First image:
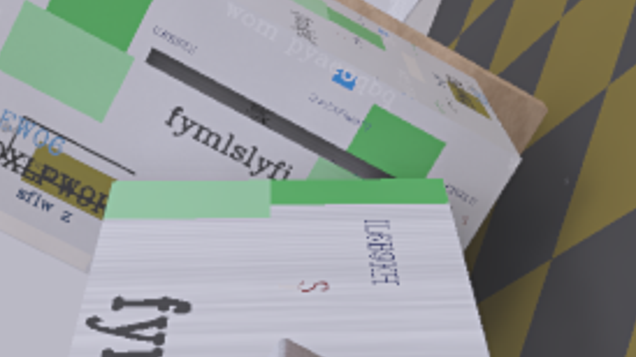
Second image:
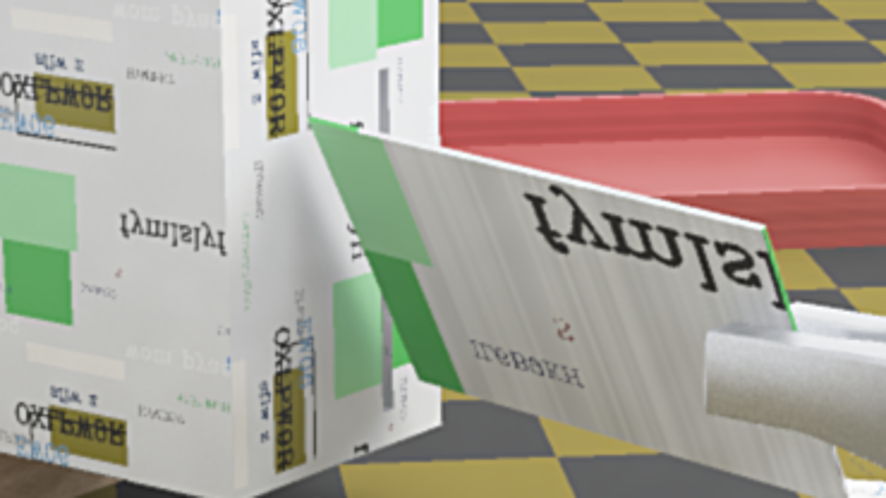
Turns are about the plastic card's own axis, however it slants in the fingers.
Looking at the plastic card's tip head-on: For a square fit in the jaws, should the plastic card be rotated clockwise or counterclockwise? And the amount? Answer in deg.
counterclockwise, 30 deg

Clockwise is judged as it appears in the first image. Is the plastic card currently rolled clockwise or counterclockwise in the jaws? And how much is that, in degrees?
counterclockwise, 30 deg

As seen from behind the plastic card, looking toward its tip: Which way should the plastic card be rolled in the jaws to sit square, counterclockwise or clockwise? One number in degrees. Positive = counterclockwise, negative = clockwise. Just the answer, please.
-30
